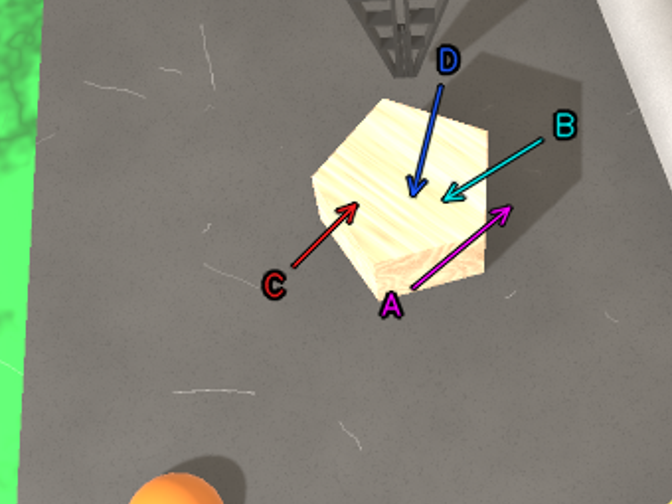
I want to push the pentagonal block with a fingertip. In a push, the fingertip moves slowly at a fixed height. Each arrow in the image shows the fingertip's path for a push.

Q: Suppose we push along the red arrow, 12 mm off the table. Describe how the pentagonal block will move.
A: It slides, and turns clockwise by about 20° (seen from above).
